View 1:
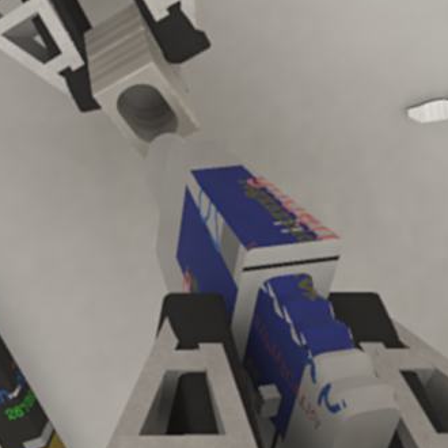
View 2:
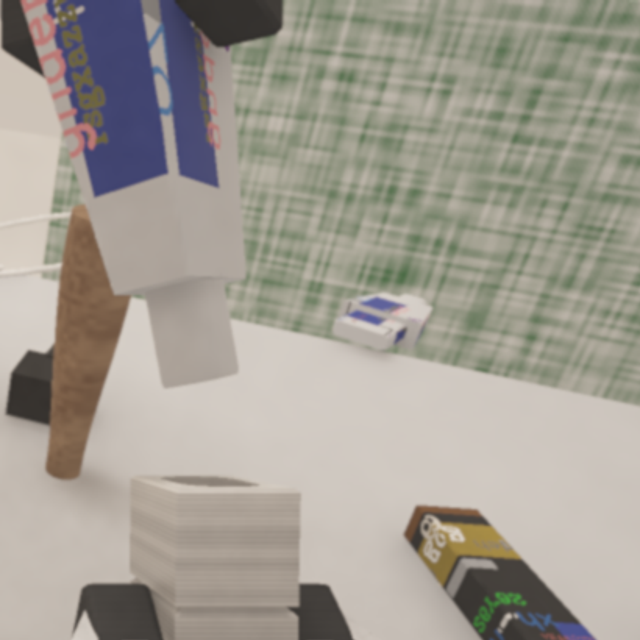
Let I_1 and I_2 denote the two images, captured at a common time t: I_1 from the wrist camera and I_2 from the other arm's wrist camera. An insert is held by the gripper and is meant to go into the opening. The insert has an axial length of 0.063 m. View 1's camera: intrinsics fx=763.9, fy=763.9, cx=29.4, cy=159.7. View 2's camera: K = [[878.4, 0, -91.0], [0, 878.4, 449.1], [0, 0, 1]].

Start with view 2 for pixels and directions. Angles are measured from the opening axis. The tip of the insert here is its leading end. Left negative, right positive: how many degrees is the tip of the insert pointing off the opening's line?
11°
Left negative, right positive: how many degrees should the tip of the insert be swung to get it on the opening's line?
-11°
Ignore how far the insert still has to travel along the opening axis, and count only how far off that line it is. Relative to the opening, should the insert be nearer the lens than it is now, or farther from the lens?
Nearer
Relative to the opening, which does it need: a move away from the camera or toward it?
toward
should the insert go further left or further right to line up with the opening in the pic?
further right
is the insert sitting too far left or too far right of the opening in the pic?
too far left
